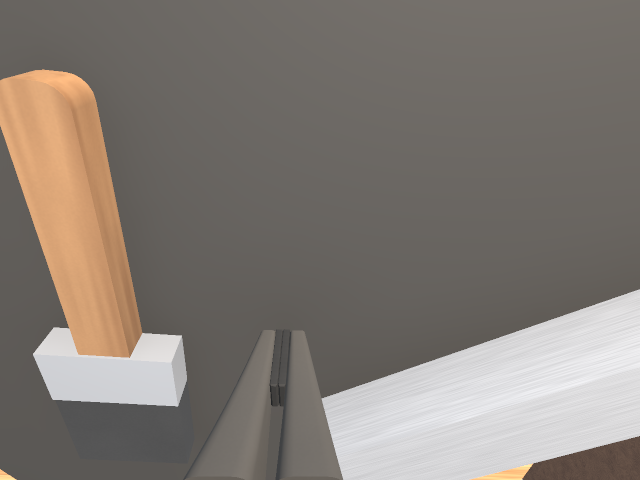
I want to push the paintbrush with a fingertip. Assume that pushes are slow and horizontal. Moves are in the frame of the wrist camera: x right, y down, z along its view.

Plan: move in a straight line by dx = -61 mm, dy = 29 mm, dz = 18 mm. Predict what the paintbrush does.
It slides, and turns clockwise by about 15° (seen from above).
